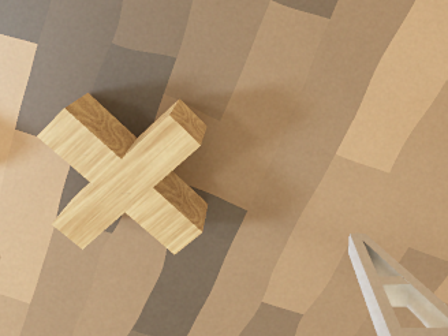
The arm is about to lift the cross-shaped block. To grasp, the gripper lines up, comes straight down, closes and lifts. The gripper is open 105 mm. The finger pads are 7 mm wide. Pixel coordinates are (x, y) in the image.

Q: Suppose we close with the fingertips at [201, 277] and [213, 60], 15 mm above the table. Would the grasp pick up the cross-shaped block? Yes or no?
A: No
